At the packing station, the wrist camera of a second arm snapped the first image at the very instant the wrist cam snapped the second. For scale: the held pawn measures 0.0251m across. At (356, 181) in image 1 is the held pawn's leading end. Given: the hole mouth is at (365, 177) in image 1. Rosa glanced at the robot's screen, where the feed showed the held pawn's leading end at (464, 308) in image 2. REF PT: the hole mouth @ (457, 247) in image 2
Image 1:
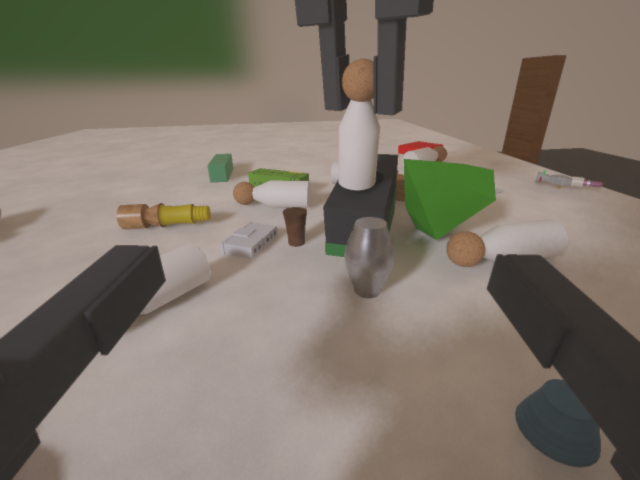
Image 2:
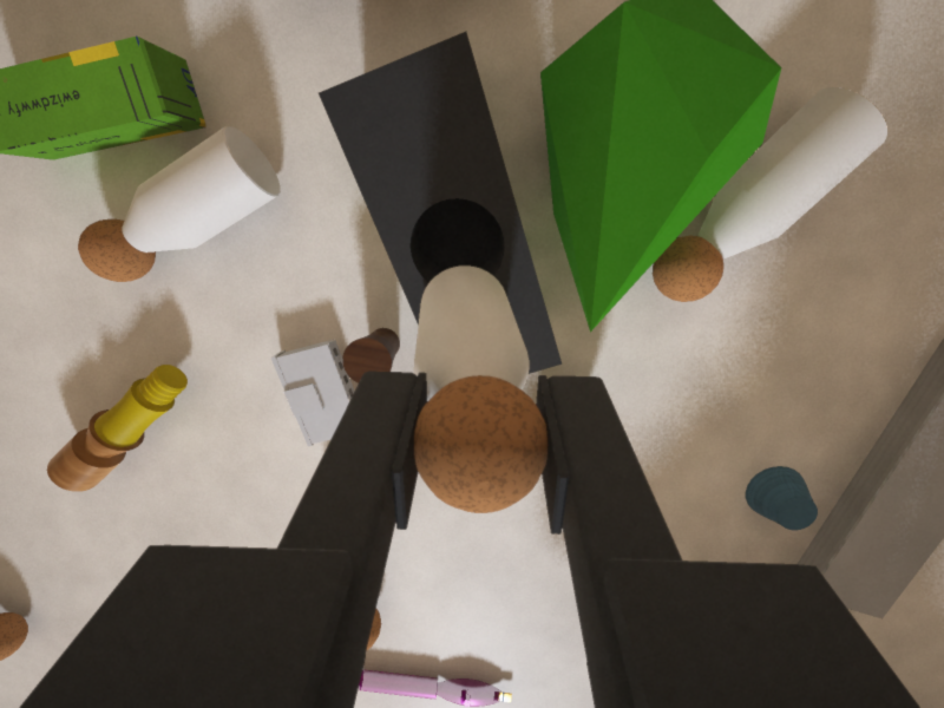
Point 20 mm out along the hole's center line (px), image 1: (366, 151)
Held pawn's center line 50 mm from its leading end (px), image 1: (360, 105)
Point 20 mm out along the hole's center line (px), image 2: (454, 267)
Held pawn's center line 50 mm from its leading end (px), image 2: (475, 400)
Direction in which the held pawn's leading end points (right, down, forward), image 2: [-0.06, -0.46, 0.89]
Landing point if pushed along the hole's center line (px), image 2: (464, 302)
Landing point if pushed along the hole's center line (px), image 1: (356, 187)
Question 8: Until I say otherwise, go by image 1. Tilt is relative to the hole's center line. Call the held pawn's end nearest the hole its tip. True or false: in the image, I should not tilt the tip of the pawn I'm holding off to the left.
True
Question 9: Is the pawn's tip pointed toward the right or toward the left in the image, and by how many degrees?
Toward the left, 3.1°
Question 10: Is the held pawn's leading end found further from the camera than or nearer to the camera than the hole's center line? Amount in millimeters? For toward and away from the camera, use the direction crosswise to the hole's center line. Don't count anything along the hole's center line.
Nearer, 15.2 mm
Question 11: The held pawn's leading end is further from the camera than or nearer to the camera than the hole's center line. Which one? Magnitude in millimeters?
Nearer, 15.2 mm
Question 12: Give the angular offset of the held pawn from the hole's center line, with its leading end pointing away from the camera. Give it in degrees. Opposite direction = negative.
+1.8
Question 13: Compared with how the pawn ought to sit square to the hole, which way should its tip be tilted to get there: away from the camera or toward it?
Toward it
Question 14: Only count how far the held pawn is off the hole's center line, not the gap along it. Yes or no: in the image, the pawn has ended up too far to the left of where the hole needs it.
Yes
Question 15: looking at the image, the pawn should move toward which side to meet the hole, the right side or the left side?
the right side
